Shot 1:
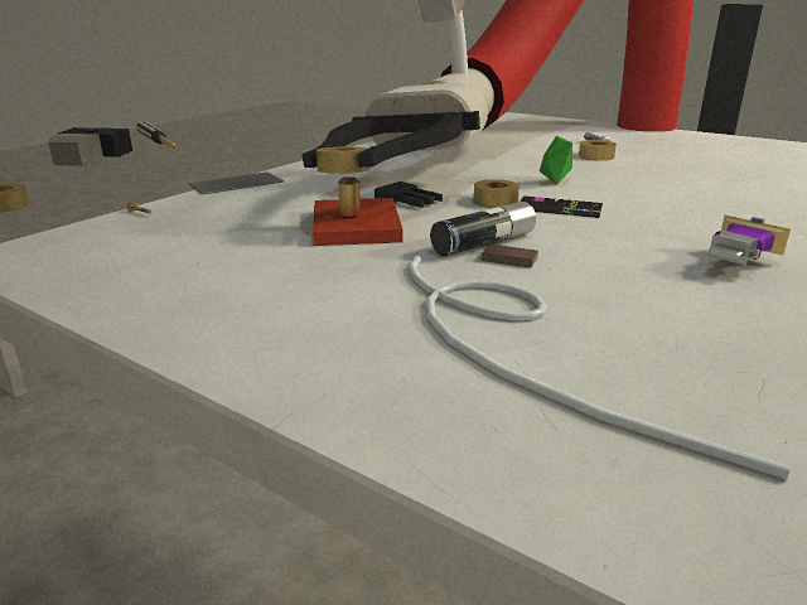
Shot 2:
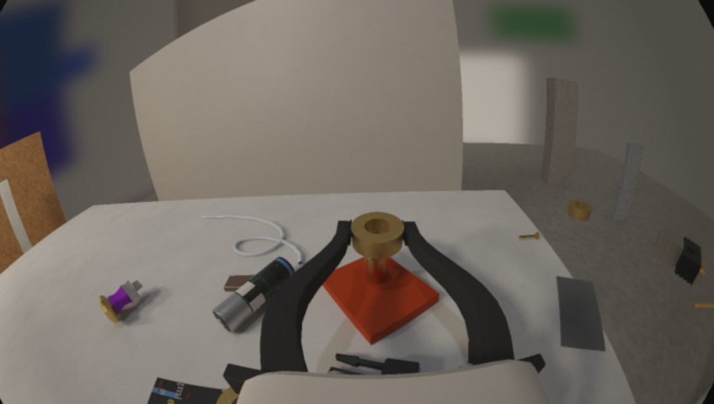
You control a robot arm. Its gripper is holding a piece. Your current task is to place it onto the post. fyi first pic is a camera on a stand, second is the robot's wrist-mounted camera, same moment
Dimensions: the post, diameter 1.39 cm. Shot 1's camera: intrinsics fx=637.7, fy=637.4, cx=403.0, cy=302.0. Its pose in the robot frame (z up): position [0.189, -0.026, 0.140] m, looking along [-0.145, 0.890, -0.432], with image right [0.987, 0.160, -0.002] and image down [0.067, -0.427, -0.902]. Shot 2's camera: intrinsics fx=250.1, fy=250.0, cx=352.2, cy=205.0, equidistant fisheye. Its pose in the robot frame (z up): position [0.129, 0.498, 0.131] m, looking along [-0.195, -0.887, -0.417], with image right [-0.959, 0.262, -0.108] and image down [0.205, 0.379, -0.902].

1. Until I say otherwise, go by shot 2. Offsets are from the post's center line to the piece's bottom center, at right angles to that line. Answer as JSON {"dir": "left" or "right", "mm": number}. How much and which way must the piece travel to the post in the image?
{"dir": "left", "mm": 2.5}
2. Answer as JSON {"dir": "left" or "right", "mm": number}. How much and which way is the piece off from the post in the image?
{"dir": "right", "mm": 2.5}
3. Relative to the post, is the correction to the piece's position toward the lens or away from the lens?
Toward the lens
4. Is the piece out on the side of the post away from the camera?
Yes
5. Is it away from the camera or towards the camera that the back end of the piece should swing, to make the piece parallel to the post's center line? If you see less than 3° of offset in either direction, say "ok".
away
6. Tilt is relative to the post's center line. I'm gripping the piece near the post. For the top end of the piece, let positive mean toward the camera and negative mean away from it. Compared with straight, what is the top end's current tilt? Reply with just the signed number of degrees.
6
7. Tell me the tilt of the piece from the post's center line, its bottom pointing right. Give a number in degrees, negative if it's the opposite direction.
-4
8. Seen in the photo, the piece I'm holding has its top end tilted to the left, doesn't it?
No
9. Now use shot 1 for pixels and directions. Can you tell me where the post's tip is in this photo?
(348, 178)
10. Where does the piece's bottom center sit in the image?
(343, 169)
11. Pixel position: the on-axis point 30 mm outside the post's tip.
(346, 131)
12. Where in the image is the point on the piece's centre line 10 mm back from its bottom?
(342, 153)
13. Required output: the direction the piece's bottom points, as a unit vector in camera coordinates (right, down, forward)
[0.01, 0.95, 0.33]
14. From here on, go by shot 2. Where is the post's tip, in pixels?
(374, 251)
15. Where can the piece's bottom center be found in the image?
(377, 242)
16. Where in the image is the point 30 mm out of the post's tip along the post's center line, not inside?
(371, 210)
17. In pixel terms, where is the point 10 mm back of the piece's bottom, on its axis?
(377, 229)
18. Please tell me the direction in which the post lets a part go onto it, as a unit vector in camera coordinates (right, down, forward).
[0.11, 0.90, 0.42]
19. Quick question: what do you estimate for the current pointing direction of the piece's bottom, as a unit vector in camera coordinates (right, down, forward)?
[0.05, 0.86, 0.51]
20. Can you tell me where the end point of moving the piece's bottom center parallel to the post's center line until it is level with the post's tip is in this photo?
(377, 249)
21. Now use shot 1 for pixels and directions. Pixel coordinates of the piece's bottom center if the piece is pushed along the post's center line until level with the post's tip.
(343, 179)
